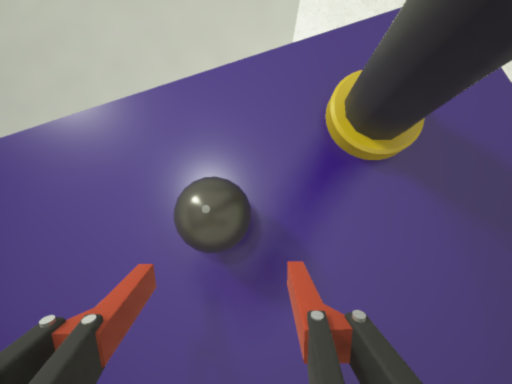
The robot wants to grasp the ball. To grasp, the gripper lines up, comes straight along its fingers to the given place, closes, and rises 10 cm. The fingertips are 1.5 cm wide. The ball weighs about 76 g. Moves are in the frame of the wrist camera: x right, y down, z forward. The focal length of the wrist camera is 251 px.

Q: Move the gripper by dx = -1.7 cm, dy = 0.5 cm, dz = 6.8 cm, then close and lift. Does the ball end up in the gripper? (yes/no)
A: no

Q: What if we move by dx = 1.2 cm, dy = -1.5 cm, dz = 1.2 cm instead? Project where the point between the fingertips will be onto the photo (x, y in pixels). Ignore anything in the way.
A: [243, 242]

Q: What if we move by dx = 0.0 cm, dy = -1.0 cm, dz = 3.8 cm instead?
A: [228, 243]

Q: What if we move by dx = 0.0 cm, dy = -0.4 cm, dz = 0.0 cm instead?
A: [221, 267]

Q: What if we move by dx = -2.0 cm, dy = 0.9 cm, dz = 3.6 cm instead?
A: [199, 270]

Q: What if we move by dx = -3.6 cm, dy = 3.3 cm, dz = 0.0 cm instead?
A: [154, 335]

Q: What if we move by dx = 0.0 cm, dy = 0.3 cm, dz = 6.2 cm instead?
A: [232, 252]

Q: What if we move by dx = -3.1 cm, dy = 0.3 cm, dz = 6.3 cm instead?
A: [193, 252]

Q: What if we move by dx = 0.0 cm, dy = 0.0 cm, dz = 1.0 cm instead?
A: [223, 269]
